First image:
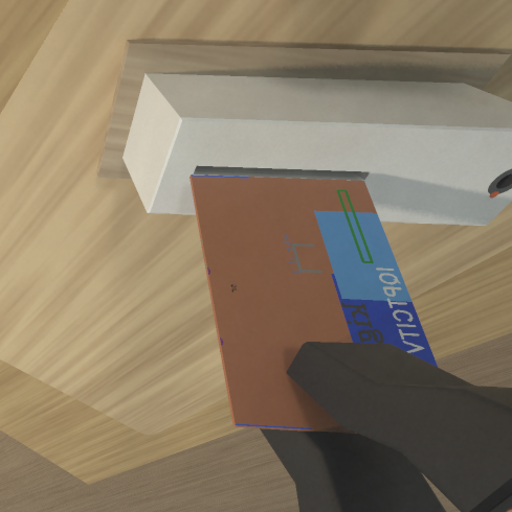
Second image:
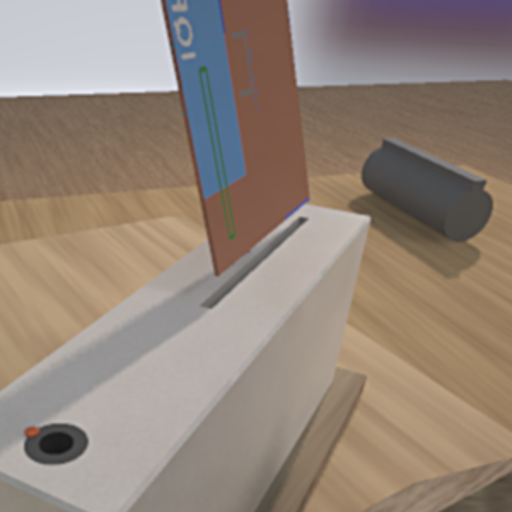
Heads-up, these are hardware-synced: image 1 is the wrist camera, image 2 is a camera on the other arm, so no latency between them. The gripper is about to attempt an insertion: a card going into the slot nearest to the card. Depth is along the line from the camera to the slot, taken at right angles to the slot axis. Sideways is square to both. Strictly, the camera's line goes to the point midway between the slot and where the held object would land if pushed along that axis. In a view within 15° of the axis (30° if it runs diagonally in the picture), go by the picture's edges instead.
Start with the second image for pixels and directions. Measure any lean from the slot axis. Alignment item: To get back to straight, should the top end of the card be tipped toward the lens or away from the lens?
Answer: The top end should be tipped 7° toward the lens.
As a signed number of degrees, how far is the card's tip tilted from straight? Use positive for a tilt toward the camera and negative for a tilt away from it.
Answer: +7°
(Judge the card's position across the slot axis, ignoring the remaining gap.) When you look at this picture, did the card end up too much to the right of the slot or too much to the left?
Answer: right
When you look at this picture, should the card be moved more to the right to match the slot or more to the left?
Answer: left
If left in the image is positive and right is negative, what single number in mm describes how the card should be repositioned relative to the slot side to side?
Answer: +1 mm
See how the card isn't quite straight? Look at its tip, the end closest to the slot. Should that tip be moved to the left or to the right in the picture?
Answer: Left
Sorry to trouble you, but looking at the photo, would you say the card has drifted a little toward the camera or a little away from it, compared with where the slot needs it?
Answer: away
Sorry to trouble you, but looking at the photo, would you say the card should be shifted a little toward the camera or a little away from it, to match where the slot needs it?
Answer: toward
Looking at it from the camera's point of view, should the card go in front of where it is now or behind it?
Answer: front
